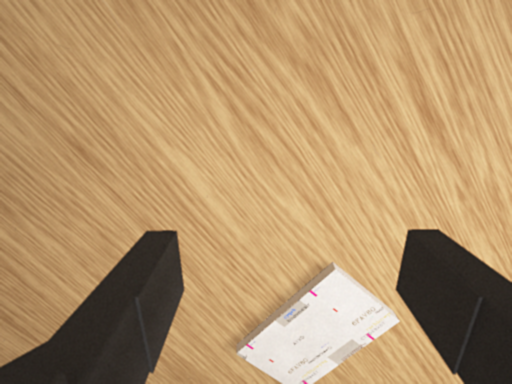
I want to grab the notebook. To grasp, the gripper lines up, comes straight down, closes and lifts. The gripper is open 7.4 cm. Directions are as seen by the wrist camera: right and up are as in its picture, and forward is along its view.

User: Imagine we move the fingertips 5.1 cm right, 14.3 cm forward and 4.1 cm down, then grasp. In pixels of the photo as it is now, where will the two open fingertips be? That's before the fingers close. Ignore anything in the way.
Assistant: (285, 266) and (371, 266)

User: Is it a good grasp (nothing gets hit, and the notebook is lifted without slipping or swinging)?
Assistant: No.

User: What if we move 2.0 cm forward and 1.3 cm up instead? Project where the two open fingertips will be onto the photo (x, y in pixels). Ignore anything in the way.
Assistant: (194, 217) and (375, 216)

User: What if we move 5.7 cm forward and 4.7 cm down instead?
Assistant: (209, 321) and (345, 321)

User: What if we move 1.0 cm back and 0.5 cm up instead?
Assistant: (171, 254) and (419, 254)

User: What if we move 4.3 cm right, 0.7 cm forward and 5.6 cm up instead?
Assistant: (303, 102) and (509, 100)

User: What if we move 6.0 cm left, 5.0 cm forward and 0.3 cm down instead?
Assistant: (92, 241) and (233, 241)

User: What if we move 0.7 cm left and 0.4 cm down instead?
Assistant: (159, 274) and (378, 274)
